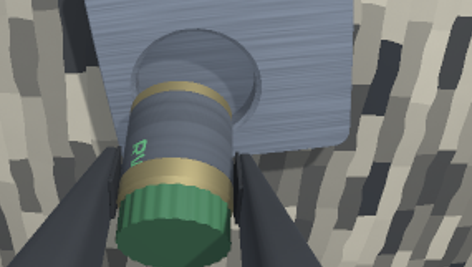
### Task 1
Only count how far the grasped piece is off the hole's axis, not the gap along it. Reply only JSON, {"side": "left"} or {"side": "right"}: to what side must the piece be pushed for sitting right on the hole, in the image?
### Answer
{"side": "right"}

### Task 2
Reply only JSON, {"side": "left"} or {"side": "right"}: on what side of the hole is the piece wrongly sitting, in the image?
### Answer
{"side": "left"}

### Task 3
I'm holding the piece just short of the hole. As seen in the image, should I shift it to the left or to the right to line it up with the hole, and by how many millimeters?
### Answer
To the right, 5.1 mm

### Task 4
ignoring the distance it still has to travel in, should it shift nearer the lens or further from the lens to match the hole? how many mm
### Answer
nearer the lens, 8.0 mm

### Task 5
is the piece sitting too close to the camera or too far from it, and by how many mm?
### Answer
too far from the camera, 8.0 mm

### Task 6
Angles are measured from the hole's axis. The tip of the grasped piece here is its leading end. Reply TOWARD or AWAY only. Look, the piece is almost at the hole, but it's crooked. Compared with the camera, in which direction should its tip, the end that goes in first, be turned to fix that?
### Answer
AWAY

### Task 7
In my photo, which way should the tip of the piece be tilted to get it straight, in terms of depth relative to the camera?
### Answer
Away from the camera

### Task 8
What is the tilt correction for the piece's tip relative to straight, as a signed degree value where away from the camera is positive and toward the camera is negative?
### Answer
+16°
